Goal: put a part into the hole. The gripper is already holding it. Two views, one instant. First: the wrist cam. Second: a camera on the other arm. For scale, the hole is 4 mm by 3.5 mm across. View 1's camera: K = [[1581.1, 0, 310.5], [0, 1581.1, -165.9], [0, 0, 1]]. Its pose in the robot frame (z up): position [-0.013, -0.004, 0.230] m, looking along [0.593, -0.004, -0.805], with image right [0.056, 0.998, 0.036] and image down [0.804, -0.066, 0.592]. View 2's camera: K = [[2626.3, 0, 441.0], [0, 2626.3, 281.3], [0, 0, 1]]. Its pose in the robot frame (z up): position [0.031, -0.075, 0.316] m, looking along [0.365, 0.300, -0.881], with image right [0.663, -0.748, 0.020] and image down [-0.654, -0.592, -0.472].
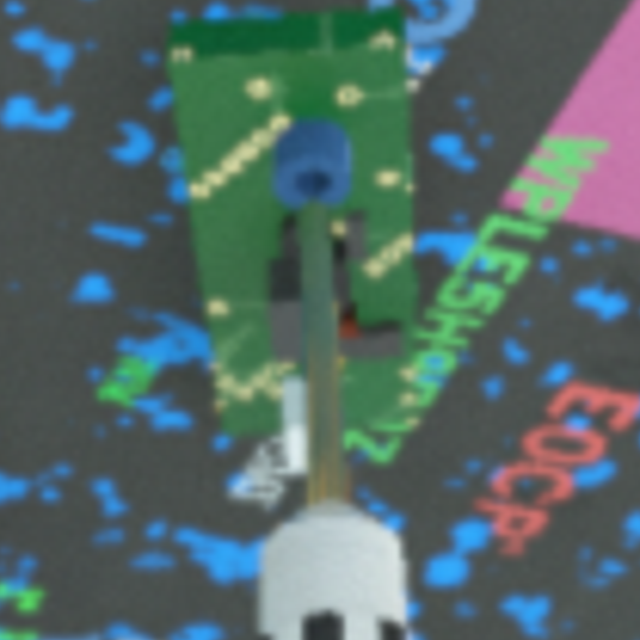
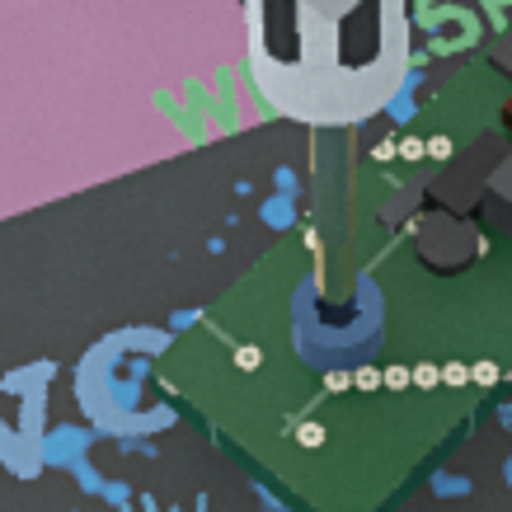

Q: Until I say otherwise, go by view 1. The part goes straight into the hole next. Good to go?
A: Yes. It's lined up and straight, so push it straight in.
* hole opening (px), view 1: (312,184)
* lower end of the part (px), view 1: (314,209)
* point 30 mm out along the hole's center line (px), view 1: (326,476)
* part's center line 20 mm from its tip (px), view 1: (322,398)
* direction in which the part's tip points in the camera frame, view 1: [-0.04, -0.59, 0.81]
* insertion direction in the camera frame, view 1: [-0.04, -0.59, 0.81]
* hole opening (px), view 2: (337,306)
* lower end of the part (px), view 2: (336,289)
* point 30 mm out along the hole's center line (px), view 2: (330,108)
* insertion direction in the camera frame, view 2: [-0.02, 0.47, 0.88]
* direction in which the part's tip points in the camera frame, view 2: [-0.02, 0.47, 0.88]
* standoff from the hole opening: 3.0 mm
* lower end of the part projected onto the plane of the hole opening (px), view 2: (337,306)
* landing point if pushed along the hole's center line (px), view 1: (312,184)
